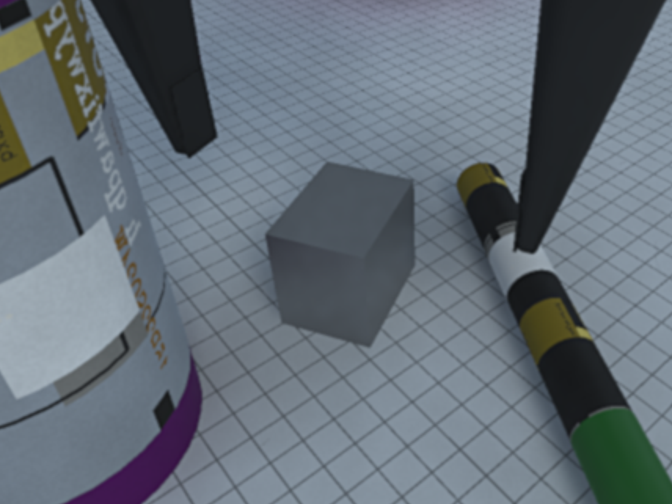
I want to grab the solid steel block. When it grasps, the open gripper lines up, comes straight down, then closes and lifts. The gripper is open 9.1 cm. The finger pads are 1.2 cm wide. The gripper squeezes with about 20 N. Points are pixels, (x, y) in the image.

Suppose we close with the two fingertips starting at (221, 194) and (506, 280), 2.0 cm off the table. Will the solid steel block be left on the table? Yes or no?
No
